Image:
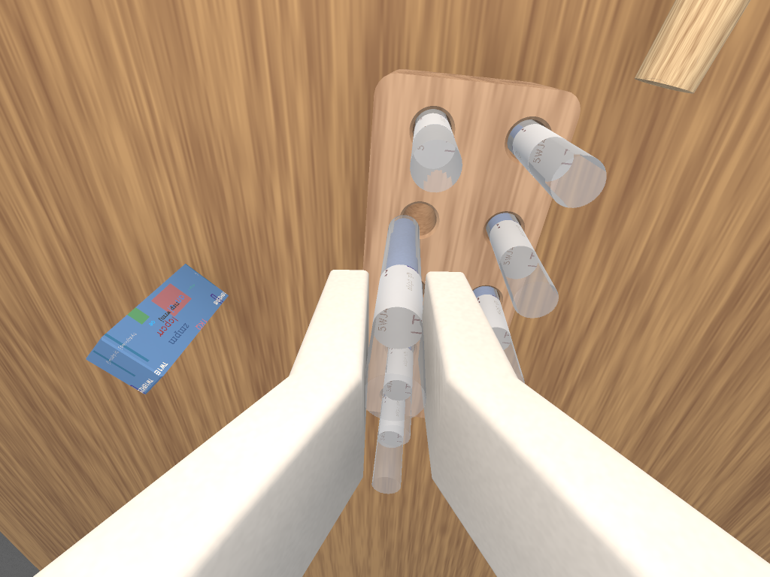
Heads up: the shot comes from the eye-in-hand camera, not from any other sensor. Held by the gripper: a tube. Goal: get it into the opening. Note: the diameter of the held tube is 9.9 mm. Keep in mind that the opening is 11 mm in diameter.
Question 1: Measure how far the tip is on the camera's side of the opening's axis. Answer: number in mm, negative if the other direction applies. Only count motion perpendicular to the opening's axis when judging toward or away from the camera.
-2.6
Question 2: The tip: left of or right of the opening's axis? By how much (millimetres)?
4.7 mm left
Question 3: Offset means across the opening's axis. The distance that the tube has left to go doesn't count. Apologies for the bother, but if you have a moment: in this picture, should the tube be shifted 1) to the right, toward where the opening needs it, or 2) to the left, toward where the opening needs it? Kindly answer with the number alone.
1
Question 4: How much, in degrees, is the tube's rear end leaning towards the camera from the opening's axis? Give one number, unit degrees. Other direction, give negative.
2
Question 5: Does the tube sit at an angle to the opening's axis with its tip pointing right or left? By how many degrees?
1 deg left
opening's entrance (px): (419, 220)
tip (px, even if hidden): (403, 228)
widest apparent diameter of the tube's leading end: 28 px
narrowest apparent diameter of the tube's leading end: 26 px
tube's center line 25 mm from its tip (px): (401, 263)
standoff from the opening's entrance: 1.3 mm
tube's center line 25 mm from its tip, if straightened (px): (399, 266)
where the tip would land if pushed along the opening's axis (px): (403, 227)
